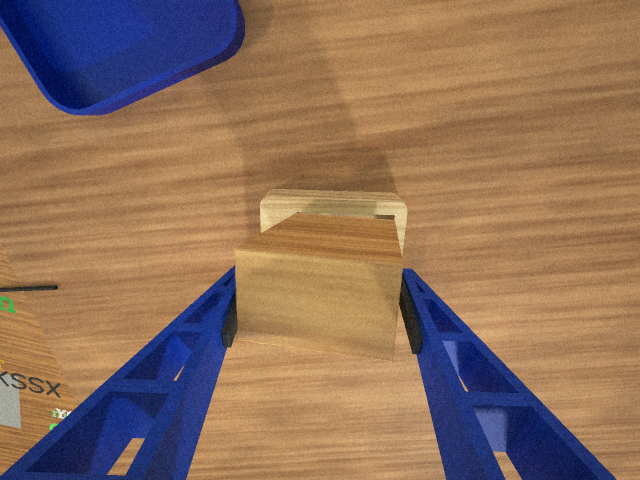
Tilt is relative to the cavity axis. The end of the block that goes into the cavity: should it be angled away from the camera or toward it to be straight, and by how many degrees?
Toward the camera, 8°

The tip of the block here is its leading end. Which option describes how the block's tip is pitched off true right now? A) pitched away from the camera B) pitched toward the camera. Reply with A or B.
A

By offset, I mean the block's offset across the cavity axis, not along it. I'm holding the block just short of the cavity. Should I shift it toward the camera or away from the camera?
I should shift it away from the camera.

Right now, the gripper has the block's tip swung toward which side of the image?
Right

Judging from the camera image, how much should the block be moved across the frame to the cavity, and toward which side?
1.0 mm toward the right

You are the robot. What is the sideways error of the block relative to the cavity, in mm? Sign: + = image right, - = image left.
-1.0 mm
